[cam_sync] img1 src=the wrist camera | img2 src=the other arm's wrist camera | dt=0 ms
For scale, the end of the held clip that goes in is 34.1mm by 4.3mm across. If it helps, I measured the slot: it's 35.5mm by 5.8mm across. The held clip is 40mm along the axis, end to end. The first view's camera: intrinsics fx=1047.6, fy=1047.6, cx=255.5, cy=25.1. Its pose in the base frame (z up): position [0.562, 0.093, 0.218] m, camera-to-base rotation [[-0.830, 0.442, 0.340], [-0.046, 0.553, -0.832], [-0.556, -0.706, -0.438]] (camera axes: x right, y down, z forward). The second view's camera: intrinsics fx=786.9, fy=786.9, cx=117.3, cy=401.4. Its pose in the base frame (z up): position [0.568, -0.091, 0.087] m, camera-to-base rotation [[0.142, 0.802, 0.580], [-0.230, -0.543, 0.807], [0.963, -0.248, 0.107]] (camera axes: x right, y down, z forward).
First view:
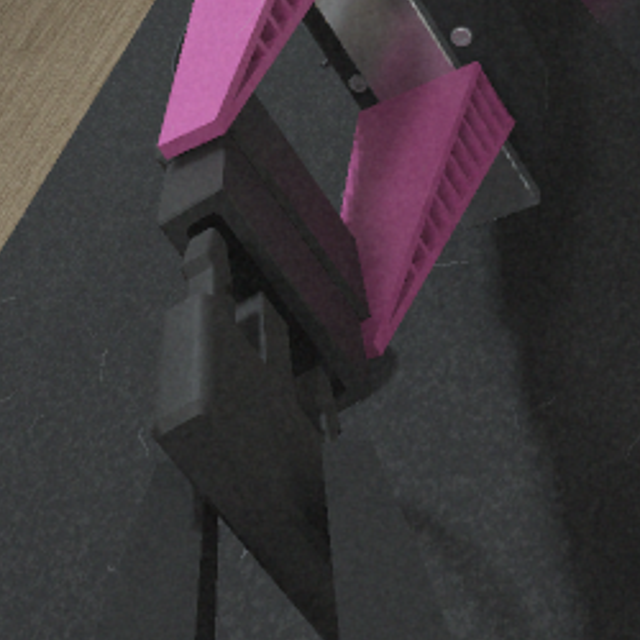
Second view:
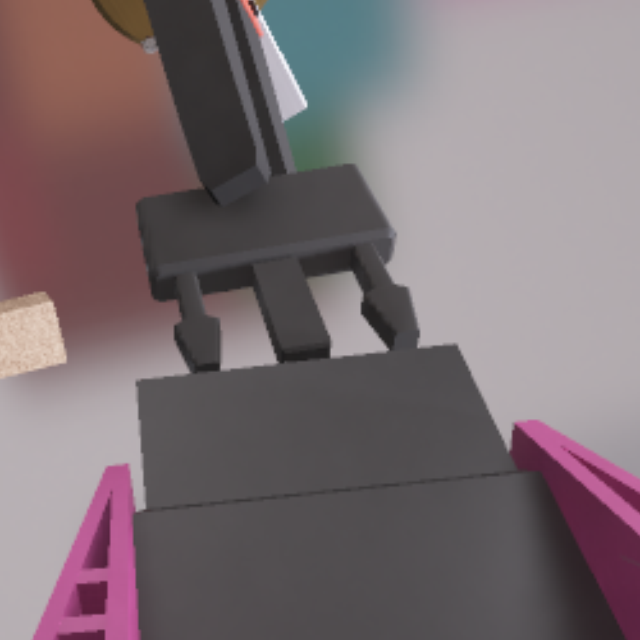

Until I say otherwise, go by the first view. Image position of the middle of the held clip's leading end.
(261, 313)

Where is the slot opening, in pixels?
(267, 312)

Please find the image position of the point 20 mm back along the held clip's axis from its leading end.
(267, 409)

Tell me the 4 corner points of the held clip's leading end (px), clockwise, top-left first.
(187, 241), (213, 225), (330, 381), (305, 395)

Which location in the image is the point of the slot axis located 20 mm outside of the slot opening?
(270, 398)

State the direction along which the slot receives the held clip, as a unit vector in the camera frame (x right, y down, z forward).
[0.00, -0.28, 0.96]

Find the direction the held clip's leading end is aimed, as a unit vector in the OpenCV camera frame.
[-0.04, -0.33, 0.94]

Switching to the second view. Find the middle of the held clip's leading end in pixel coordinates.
(306, 358)

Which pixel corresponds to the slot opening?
(291, 389)

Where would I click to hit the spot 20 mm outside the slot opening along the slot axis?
(266, 293)

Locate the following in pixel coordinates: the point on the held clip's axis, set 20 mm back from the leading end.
(273, 268)

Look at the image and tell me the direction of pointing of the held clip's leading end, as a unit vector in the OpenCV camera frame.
[0.10, 0.73, -0.68]

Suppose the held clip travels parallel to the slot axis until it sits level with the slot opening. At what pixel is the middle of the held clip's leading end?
(313, 383)

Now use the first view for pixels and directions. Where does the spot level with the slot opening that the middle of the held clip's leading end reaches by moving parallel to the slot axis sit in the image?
(260, 295)

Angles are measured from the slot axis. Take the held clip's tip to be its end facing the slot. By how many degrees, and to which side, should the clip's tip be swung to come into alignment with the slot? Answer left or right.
1.8 degrees, right

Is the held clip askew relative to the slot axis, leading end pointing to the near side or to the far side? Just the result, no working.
Near side

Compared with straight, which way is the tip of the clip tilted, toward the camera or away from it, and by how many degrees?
Toward the camera, 2.7°

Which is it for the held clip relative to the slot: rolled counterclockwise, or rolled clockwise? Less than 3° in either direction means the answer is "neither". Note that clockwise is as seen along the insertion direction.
neither

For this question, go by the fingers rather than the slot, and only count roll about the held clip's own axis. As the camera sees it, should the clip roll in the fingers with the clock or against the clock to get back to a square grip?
with the clock

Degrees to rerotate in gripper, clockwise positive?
+26.2°

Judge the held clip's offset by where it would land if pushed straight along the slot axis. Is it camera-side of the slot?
Yes.

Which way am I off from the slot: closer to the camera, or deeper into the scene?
Closer to the camera.

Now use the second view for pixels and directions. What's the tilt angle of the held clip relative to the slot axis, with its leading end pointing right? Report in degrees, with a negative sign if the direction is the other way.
+3.2

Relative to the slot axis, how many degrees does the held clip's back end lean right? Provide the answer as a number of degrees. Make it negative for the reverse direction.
-3.2
